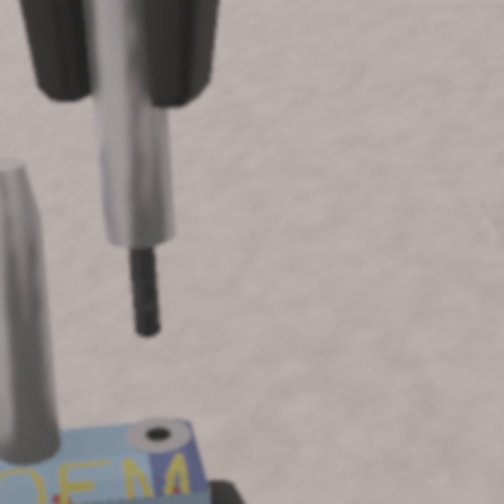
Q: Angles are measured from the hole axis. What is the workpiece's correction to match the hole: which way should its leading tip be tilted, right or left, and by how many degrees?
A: Left, 1.6 degrees

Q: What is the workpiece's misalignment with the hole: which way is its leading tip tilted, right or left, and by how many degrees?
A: Right, 1.6 degrees

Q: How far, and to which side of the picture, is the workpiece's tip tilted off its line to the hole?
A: 1.6° to the right

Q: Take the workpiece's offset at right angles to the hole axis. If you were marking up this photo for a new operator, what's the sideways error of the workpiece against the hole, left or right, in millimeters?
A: Left, 0.7 mm

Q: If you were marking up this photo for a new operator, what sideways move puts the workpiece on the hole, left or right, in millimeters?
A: Right, 0.7 mm

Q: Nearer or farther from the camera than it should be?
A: nearer
